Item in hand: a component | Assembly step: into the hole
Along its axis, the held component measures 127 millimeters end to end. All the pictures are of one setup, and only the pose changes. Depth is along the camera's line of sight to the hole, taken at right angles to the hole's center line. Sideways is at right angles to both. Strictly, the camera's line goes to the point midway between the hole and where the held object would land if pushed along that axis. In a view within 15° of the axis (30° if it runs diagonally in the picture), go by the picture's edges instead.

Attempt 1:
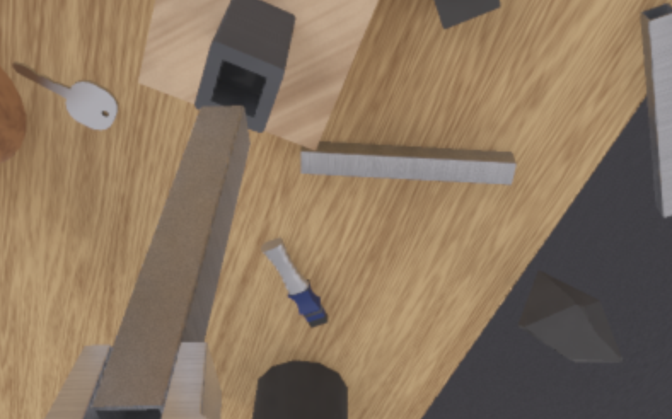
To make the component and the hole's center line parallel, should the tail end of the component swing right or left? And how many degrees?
Left, 0.7 degrees
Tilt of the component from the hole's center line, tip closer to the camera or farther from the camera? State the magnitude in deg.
Closer, 2.0 degrees
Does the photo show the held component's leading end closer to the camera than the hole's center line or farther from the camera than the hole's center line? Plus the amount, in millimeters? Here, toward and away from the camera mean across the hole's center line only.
Farther, 4.0 mm

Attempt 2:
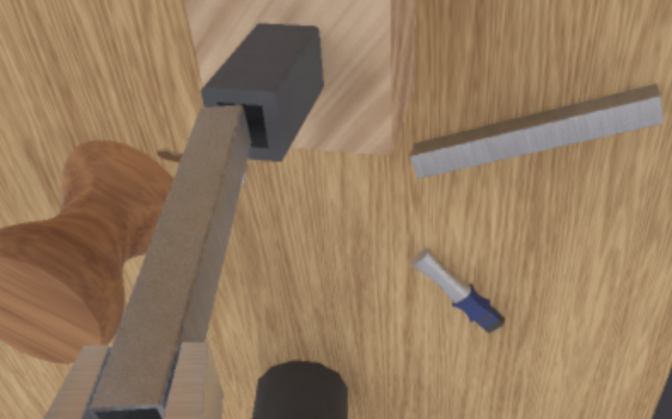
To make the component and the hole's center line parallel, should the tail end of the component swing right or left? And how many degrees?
Left, 9.4 degrees
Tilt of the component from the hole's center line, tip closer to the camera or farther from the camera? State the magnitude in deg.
Farther, 7.7 degrees
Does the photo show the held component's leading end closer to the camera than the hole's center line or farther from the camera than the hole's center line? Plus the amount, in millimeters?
Closer, 1.5 mm

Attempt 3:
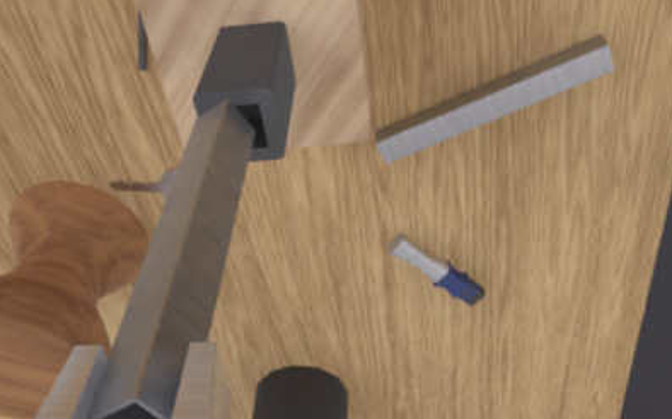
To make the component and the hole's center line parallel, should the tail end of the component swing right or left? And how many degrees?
0.0 degrees
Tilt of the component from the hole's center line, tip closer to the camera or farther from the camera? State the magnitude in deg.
Closer, 0.1 degrees
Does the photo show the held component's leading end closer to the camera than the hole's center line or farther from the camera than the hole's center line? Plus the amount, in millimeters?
Closer, 0.1 mm

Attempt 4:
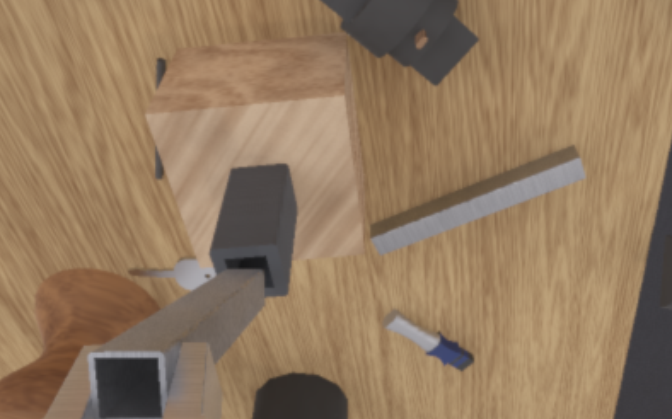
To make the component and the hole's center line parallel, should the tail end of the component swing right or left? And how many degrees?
Right, 8.4 degrees
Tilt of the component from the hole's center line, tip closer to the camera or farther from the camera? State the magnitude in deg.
Farther, 31.4 degrees
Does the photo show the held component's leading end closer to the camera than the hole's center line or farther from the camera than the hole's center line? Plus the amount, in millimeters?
Closer, 1.9 mm

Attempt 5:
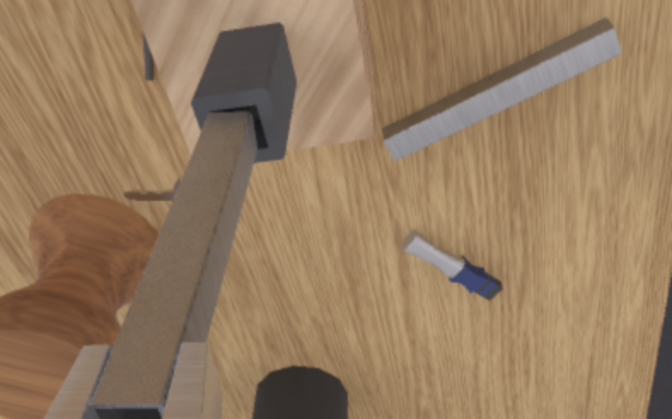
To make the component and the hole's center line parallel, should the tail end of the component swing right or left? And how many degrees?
Right, 1.1 degrees
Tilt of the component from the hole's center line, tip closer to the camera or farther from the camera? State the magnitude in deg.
Farther, 0.5 degrees
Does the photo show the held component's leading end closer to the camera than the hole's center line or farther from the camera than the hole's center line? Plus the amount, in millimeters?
0.0 mm

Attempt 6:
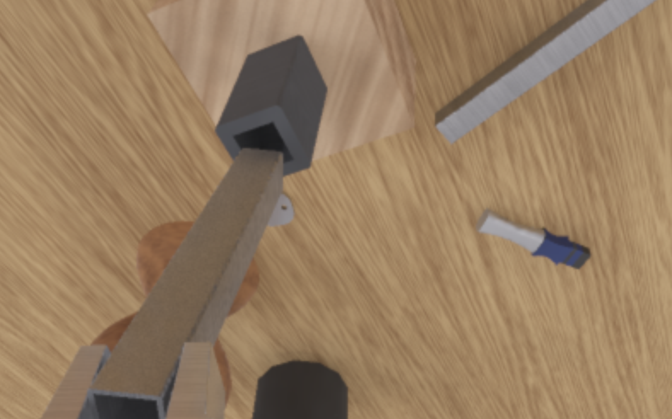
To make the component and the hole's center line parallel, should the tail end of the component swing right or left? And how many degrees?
Right, 4.7 degrees
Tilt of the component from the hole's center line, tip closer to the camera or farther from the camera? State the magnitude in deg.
Farther, 8.8 degrees
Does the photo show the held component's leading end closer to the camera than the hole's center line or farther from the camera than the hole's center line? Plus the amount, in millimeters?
Farther, 1.8 mm

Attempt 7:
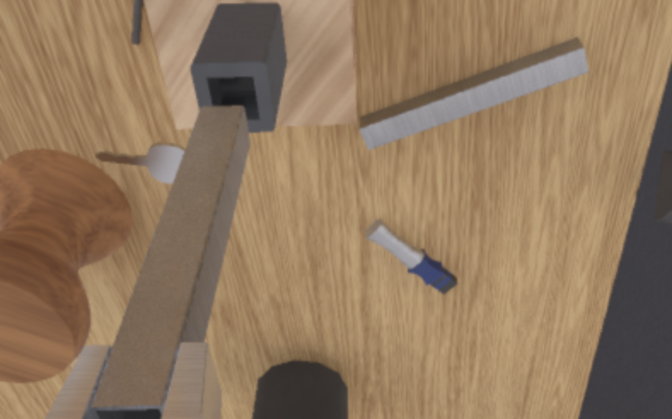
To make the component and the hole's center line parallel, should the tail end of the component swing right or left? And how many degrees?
0.0 degrees
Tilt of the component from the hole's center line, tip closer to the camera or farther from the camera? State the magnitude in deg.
0.0 degrees
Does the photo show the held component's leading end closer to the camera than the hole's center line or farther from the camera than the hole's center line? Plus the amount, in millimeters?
0.0 mm

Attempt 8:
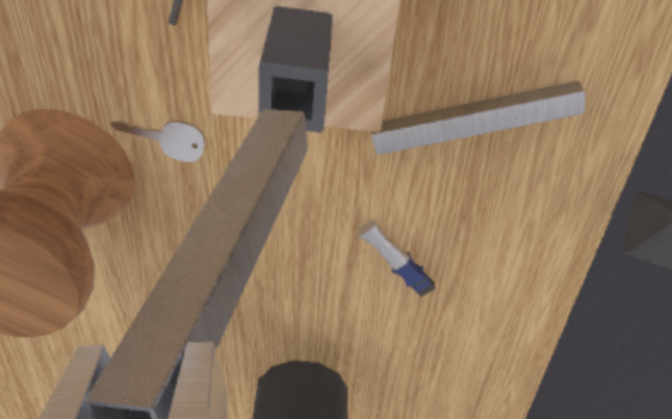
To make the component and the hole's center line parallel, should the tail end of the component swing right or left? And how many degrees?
Right, 9.9 degrees
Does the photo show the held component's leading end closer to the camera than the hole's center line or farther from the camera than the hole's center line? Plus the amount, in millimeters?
Closer, 9.7 mm
